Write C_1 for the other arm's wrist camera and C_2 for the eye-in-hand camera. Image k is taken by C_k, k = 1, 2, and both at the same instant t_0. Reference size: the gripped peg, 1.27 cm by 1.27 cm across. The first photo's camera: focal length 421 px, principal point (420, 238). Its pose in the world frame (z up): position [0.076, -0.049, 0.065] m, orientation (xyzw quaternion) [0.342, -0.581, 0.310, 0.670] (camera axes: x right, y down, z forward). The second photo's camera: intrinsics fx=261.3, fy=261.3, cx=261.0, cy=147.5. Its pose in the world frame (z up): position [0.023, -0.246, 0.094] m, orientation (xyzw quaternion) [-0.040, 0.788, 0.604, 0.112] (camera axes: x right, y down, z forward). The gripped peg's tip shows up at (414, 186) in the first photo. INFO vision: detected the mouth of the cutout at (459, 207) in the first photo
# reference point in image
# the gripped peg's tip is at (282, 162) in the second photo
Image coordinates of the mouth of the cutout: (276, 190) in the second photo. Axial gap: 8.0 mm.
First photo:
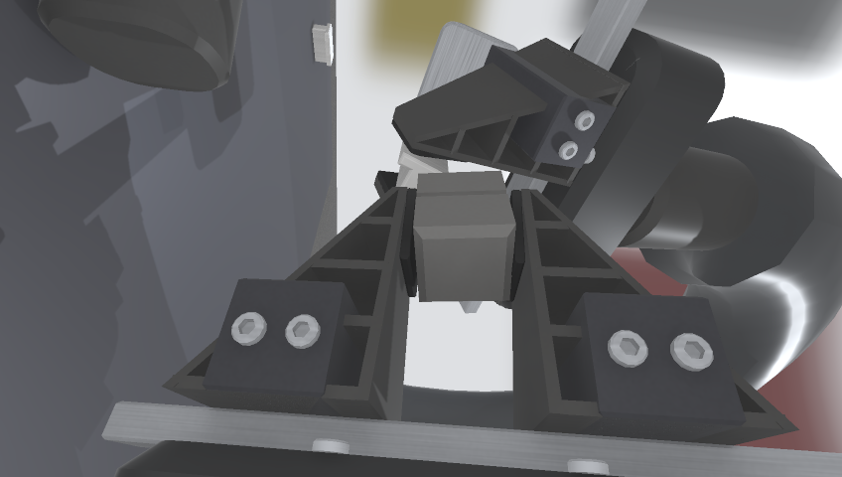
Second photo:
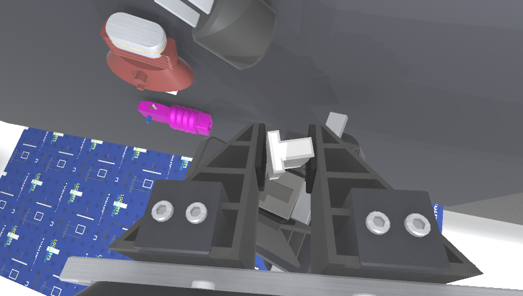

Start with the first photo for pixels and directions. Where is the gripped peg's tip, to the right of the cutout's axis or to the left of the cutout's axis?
left
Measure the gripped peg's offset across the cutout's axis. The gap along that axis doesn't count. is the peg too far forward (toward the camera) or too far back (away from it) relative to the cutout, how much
too far forward, 1.1 mm
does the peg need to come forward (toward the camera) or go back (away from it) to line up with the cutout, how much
back, 1.1 mm
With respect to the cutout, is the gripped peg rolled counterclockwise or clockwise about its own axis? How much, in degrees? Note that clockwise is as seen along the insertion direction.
counterclockwise, 31.3°
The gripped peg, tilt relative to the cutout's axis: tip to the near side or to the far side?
near side
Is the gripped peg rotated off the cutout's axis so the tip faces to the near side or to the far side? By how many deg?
near side, 6.1°
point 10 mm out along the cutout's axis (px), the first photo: (458, 187)
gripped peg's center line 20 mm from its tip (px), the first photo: (417, 161)
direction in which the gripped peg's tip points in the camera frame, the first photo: [-0.02, 0.48, -0.88]
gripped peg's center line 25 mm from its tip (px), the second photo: (290, 150)
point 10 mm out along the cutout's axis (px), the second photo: (275, 188)
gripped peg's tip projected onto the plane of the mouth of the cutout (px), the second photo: (282, 165)
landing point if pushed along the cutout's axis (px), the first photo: (412, 202)
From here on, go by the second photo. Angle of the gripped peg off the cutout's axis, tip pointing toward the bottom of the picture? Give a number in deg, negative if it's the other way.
-1.5
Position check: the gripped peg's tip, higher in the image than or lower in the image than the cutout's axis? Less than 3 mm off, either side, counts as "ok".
higher
